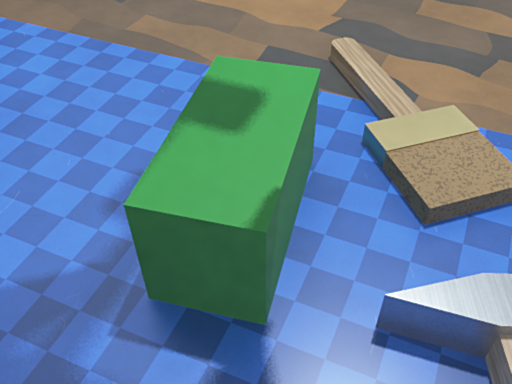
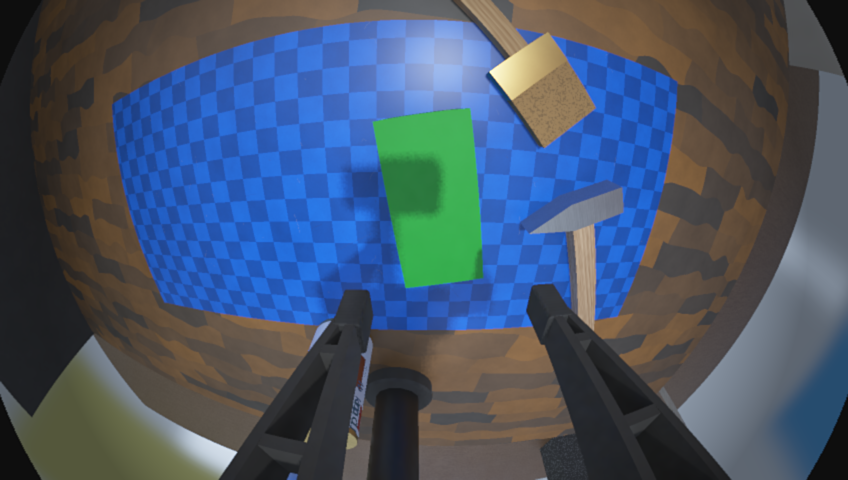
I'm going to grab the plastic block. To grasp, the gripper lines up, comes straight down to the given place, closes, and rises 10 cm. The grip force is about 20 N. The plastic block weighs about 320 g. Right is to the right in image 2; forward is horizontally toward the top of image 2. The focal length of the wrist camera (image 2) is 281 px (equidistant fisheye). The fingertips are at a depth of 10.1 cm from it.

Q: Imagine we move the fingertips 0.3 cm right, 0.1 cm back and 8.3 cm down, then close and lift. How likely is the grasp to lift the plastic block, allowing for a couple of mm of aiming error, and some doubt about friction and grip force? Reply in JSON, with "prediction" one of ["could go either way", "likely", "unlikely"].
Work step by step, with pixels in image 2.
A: Open fingertips: (397, 219) and (490, 218)
Their height above the table: 5.3 cm
Way in: a finger hits the plastic block at (395, 233).
Answer: {"prediction": "unlikely"}

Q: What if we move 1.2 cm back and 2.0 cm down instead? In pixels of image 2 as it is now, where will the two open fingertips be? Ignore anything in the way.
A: (380, 295) and (509, 291)

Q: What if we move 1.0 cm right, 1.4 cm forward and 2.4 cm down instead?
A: (401, 239) and (536, 237)
